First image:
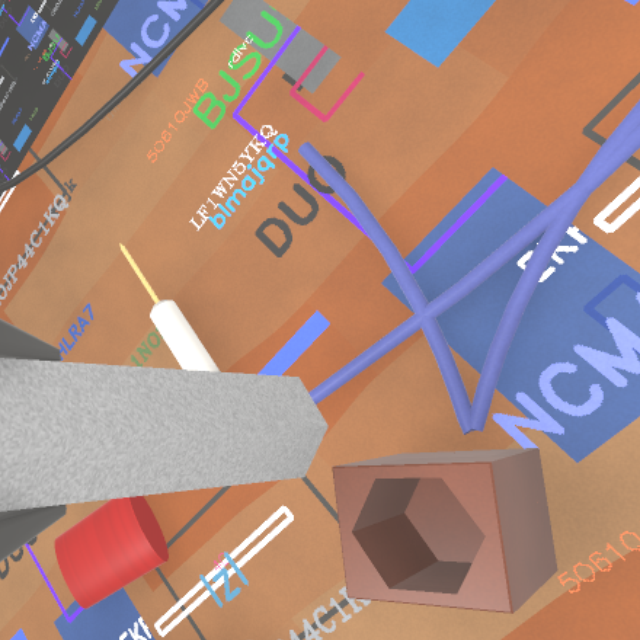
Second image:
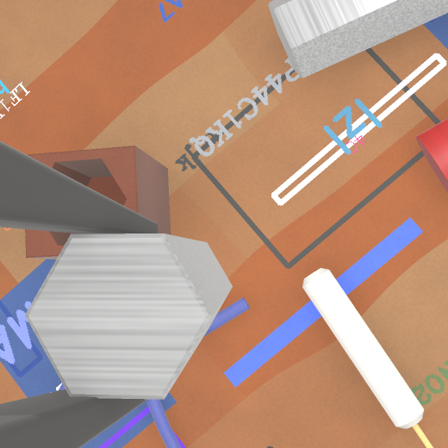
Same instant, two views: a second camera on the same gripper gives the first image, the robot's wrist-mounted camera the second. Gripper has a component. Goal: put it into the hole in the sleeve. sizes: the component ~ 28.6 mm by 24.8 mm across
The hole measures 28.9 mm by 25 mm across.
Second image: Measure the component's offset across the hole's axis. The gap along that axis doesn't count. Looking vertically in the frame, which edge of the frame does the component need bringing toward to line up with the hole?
The top edge
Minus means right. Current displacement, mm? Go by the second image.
-31.1 mm
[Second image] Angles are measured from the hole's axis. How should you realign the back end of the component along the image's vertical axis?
Tilt it up
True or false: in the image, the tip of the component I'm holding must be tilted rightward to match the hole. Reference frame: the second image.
True
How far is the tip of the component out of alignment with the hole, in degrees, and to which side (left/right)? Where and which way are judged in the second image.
5 degrees, left
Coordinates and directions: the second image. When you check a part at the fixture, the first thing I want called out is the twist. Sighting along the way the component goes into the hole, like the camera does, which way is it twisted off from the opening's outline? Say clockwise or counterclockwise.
clockwise
